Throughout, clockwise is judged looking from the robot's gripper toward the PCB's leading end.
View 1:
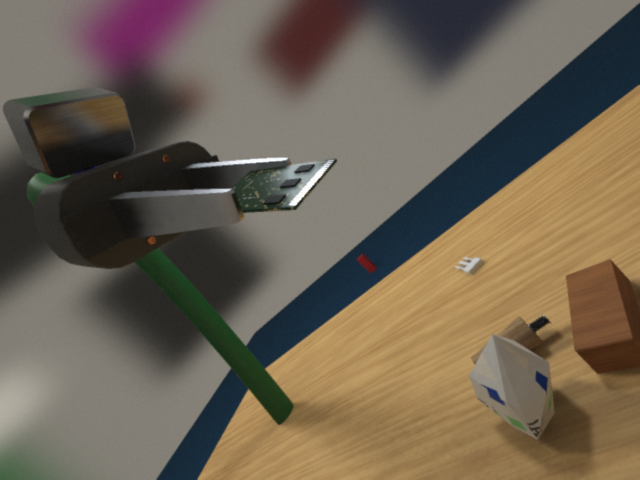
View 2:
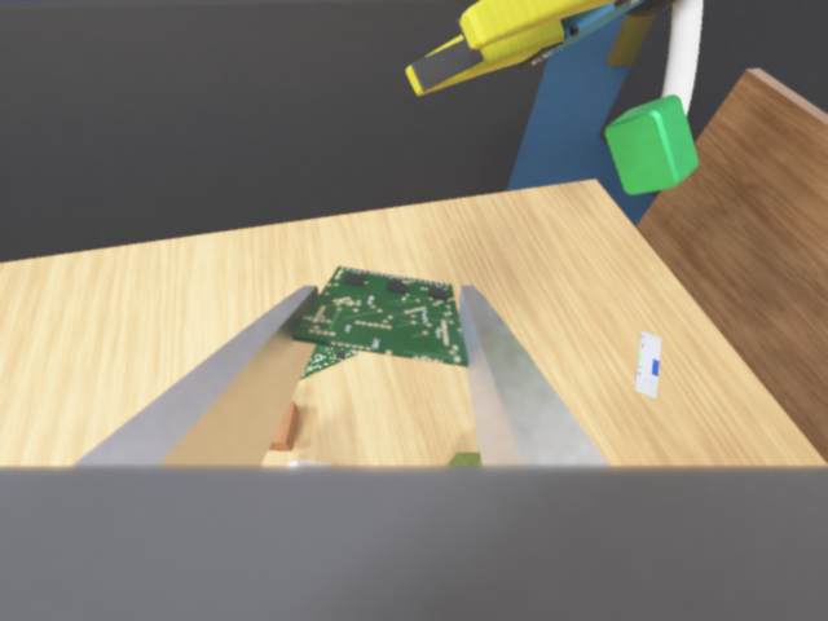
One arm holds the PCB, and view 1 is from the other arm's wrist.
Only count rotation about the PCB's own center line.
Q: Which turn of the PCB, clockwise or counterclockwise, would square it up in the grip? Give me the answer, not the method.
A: Counterclockwise
